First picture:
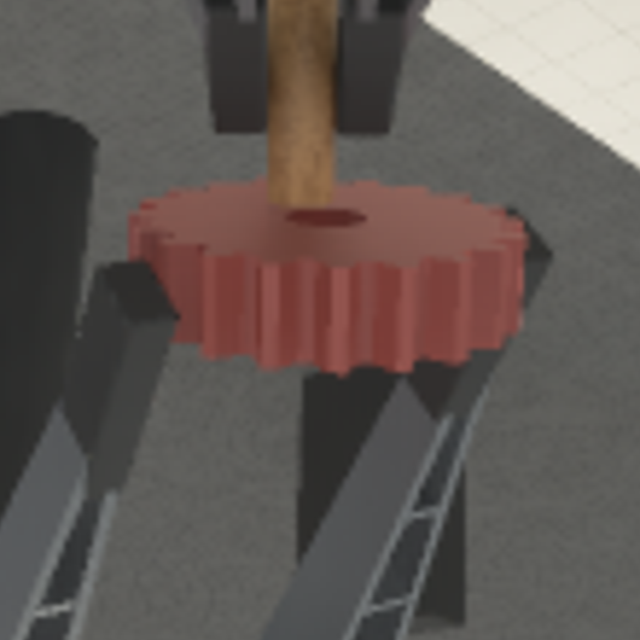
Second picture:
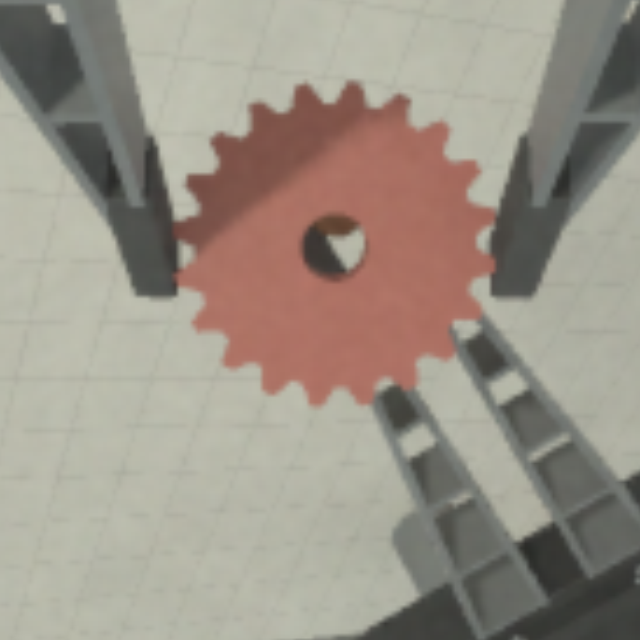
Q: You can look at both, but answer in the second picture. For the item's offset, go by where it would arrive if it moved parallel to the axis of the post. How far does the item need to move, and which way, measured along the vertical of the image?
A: 5 mm toward the top
